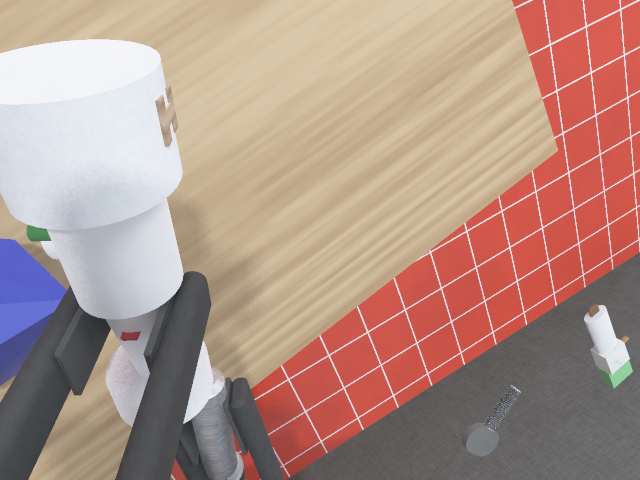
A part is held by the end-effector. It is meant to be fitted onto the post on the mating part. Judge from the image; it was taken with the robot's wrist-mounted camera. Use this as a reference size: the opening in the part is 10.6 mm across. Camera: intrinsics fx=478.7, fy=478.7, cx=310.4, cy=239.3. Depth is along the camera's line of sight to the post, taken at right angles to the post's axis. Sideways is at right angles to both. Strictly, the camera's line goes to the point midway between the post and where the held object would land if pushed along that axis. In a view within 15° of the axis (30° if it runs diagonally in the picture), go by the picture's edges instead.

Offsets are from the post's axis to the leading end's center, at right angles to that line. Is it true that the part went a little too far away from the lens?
No

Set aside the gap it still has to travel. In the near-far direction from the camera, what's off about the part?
It's too near the camera.

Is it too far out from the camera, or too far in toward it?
Too far in toward the camera, 10.4 mm.

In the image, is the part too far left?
Yes

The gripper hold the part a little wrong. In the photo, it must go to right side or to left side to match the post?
Right side
